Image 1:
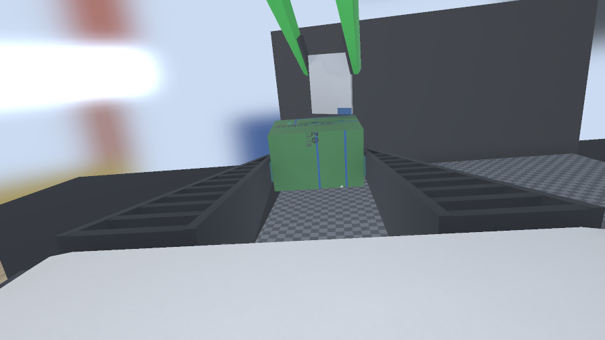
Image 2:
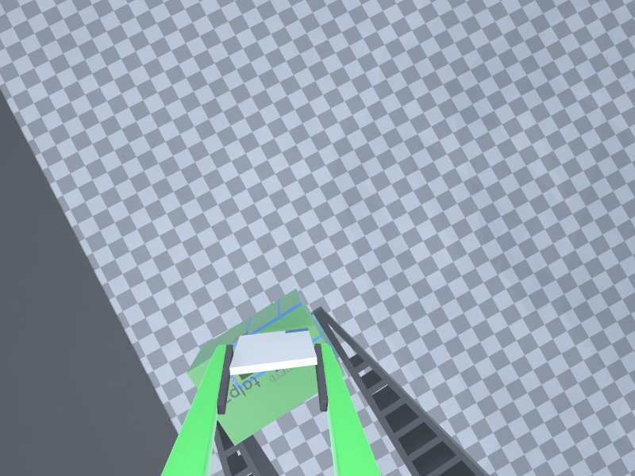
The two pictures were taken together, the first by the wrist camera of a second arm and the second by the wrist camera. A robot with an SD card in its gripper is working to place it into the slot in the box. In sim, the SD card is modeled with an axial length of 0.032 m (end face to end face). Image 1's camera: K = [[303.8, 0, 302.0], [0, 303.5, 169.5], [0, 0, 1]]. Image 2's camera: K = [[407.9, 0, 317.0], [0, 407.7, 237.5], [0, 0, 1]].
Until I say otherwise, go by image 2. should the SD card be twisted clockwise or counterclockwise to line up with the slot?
counterclockwise

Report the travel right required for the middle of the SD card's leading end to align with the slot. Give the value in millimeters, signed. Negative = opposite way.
-1.3
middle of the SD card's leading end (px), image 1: (331, 113)
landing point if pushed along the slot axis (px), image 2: (274, 332)

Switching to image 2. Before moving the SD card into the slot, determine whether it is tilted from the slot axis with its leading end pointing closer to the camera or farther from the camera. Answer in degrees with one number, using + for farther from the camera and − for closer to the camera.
0
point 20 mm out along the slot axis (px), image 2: (268, 379)
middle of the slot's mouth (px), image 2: (269, 358)
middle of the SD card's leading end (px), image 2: (274, 334)
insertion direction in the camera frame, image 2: [-0.10, -0.04, 0.99]
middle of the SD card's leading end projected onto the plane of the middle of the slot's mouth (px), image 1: (332, 118)
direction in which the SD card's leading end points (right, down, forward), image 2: [-0.10, -0.04, 0.99]

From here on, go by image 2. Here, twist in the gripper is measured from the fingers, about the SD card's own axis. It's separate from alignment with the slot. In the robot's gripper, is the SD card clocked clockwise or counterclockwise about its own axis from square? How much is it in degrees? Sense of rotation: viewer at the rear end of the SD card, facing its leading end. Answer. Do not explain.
counterclockwise, 6°
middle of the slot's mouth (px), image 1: (321, 121)
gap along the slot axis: 2.5 mm

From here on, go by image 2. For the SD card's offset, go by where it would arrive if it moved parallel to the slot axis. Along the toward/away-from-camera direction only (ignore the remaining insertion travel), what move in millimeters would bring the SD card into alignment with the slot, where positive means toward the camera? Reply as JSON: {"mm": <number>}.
{"mm": -9.3}

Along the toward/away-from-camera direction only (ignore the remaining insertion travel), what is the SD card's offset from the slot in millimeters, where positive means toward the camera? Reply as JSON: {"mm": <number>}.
{"mm": 9.3}
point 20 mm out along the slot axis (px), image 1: (319, 84)
